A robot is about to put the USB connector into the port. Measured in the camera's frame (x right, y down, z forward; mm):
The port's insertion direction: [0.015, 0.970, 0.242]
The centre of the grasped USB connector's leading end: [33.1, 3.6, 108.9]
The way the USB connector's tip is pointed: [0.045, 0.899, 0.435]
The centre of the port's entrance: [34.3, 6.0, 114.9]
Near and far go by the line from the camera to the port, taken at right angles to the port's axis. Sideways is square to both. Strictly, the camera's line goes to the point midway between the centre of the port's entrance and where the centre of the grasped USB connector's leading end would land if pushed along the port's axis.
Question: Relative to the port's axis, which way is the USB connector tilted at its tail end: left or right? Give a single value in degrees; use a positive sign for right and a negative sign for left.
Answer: 2
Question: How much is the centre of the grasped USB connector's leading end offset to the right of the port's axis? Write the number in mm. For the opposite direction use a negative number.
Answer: 0.4
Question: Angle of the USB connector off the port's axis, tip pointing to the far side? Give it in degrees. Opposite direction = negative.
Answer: 12
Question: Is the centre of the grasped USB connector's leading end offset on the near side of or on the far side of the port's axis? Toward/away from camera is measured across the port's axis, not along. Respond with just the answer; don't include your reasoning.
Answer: Near side
